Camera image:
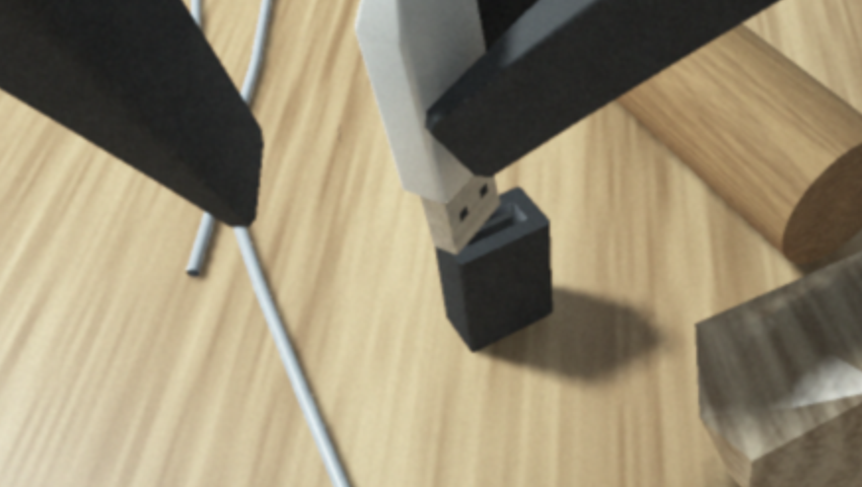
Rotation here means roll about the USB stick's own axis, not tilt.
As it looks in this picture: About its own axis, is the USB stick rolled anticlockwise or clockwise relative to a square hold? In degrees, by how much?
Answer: Anticlockwise, 27 deg
